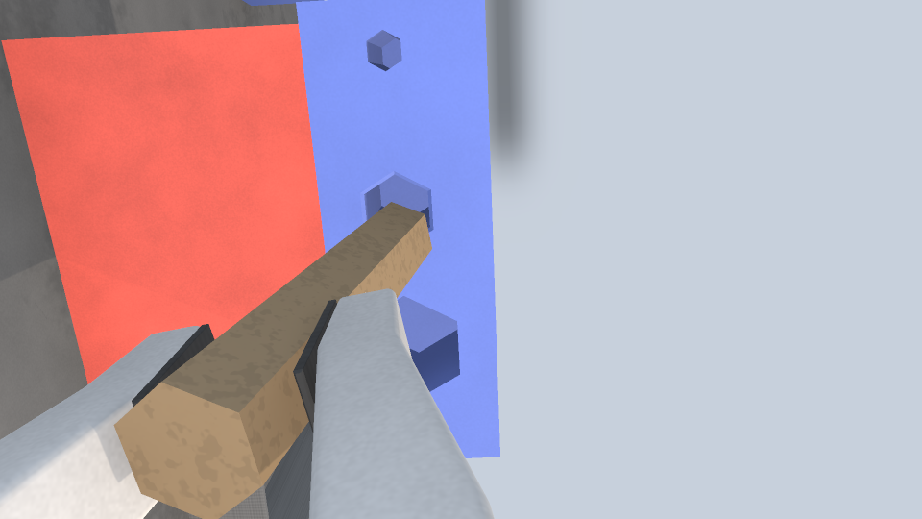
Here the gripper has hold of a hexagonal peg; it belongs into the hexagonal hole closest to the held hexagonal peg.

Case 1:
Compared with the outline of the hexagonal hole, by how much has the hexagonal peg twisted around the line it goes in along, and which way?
Anticlockwise, 9°.
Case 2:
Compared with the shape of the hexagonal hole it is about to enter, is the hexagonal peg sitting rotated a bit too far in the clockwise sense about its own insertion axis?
No
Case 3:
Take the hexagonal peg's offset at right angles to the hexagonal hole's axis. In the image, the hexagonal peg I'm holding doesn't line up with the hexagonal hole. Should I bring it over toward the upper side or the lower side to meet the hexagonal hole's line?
upper
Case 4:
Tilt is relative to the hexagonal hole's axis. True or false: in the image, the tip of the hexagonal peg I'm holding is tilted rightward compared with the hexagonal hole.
True
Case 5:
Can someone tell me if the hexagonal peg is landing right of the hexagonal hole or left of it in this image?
It's landing right of it.
